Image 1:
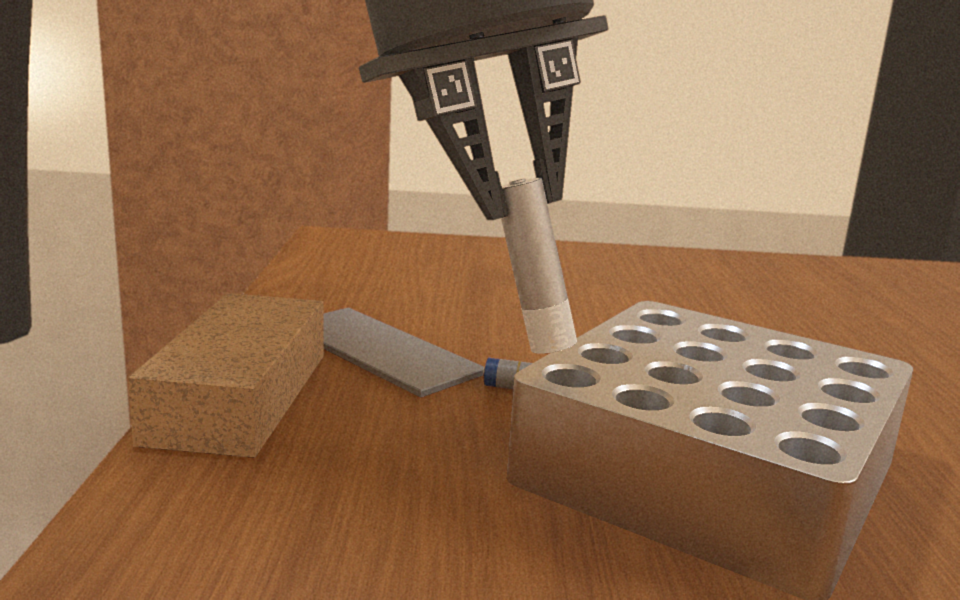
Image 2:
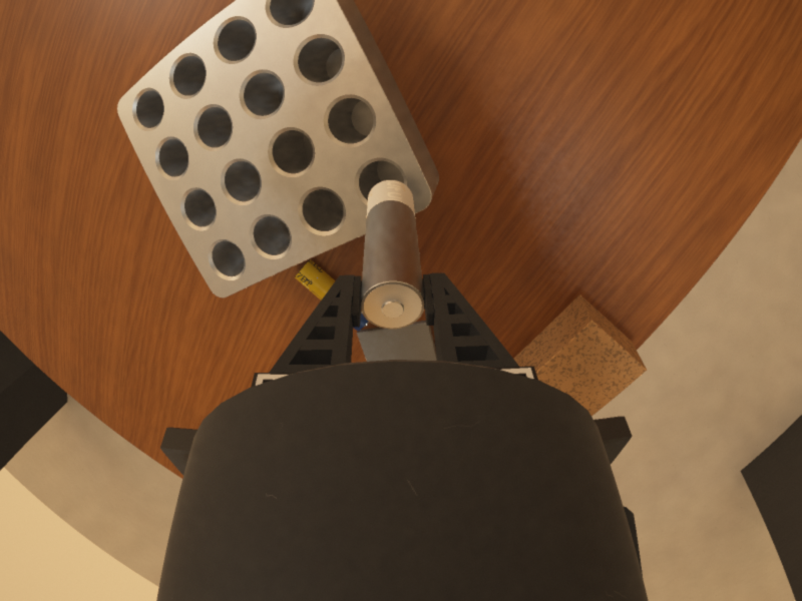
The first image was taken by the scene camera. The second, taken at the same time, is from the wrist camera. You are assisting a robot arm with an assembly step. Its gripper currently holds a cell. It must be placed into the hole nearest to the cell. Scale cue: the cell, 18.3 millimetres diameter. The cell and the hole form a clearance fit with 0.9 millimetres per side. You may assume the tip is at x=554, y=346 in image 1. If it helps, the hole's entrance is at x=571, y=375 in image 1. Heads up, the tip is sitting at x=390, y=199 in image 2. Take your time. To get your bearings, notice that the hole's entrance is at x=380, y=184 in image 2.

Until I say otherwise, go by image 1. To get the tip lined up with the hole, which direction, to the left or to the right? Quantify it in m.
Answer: right, 0.008 m
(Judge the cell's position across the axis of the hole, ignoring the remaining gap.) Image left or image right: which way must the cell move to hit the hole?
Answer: Image right
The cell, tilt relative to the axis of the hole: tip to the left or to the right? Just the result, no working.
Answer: right
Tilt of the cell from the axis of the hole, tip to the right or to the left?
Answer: right
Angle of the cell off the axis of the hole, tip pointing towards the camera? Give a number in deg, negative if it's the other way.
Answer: 5
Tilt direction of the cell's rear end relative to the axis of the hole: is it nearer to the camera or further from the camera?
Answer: further
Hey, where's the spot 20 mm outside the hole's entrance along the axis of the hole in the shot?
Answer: x=575, y=327
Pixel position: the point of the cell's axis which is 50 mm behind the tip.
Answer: x=526, y=221
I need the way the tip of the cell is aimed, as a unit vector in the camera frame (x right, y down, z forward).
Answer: [0.23, 0.95, 0.19]
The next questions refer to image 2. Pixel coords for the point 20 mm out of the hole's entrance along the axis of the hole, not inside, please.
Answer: x=370, y=194
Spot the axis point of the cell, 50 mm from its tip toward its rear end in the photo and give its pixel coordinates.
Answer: x=392, y=274
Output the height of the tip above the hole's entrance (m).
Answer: 0.012 m
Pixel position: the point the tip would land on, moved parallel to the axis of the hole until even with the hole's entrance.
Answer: x=395, y=193
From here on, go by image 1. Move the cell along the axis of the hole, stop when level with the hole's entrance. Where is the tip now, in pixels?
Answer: x=551, y=374
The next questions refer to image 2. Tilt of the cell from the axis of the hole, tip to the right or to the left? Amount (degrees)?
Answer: left, 10 degrees
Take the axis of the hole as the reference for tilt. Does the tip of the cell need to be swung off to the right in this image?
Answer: Yes.
